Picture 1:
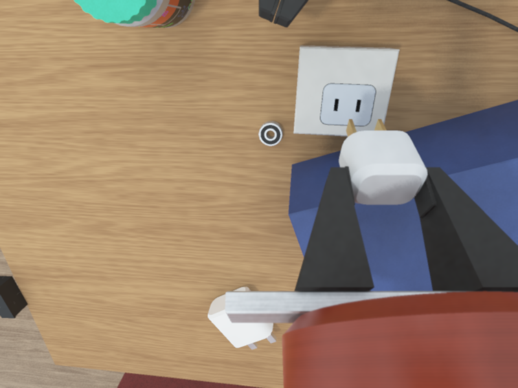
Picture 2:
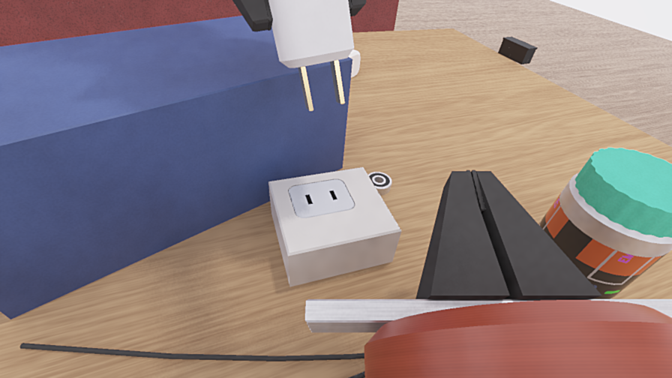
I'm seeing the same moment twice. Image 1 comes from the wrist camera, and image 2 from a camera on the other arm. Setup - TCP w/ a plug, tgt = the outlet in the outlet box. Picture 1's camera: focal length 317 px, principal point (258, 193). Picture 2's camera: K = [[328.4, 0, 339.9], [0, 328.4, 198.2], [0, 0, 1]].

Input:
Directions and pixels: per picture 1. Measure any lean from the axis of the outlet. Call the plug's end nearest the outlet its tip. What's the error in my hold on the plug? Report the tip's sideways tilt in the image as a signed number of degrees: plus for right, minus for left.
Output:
-6°

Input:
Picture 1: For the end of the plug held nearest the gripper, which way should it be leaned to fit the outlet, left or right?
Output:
left

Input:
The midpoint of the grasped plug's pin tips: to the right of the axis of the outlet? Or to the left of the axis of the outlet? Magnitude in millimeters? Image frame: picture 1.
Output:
0.4 mm right

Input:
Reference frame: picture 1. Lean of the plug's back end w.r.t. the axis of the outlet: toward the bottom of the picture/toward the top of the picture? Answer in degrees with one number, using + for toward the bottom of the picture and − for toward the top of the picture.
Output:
21

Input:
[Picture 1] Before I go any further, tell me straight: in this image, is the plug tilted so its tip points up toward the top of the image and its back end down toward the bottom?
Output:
Yes

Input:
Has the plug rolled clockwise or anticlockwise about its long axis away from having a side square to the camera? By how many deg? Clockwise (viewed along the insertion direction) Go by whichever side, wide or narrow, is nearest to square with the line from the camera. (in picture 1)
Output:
29 deg clockwise

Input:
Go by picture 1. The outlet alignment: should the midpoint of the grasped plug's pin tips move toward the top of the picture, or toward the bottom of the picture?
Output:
down
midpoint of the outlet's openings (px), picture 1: (347, 105)
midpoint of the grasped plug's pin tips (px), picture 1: (363, 124)
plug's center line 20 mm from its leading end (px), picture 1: (374, 153)
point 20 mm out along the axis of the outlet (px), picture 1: (352, 113)
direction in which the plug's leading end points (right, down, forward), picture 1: [0.00, -0.74, 0.68]
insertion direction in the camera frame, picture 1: [0.12, -0.45, 0.89]
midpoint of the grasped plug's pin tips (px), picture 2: (325, 106)
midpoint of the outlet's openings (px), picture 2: (321, 197)
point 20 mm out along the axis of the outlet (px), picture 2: (322, 165)
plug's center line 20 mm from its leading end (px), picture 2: (315, 51)
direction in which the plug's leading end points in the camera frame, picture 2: [0.16, 0.89, 0.43]
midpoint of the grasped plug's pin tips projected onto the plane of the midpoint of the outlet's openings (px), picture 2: (321, 199)
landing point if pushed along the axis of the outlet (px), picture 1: (348, 102)
